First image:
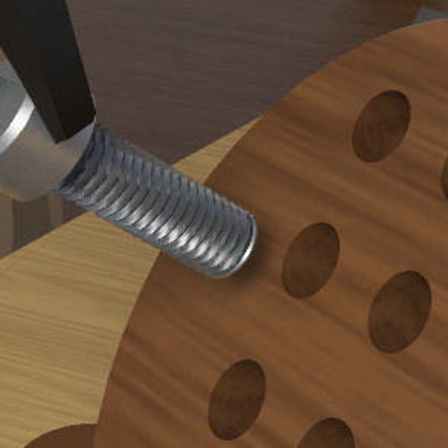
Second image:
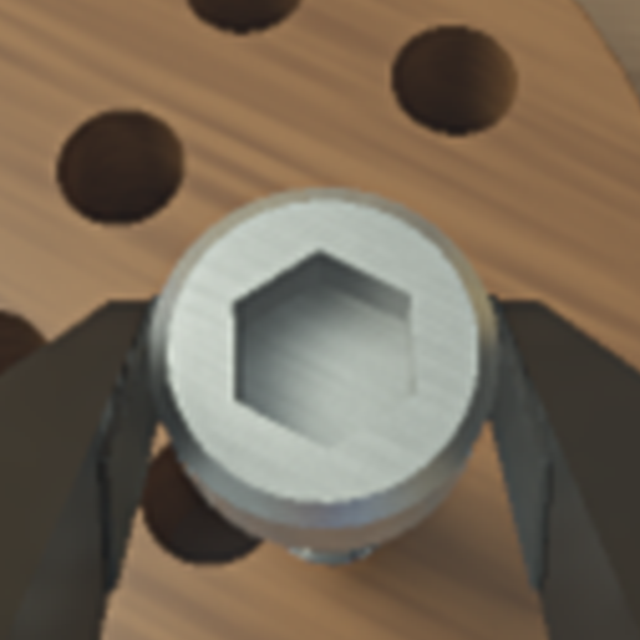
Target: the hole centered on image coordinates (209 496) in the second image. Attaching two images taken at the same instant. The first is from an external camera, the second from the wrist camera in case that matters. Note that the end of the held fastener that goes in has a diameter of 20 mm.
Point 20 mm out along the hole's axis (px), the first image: [256, 235]
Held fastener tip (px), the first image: [232, 246]
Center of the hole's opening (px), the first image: [310, 260]
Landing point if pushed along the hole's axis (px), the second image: [330, 514]
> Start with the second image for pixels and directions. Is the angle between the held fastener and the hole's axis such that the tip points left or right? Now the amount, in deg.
0.5° right
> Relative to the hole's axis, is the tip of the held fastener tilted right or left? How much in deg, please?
0.5° right
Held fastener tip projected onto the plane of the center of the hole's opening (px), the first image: [264, 260]
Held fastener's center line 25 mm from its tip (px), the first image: [164, 207]
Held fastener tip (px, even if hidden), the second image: [330, 495]
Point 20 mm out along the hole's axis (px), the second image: [198, 462]
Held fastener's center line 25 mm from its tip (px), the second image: [329, 464]
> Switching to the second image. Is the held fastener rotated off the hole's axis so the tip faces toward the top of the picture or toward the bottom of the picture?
Up
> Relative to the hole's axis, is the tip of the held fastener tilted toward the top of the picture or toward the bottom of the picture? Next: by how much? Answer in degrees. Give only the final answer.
4.5° up
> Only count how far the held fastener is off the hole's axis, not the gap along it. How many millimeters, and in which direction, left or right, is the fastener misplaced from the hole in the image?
18 mm, right
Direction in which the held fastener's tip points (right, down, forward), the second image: [0.00, 0.27, 0.96]
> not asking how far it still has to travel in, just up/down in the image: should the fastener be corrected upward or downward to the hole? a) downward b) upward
b
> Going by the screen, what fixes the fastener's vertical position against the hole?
Bring it higher
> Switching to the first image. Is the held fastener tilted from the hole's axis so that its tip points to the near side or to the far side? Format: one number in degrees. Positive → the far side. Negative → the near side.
-1.4
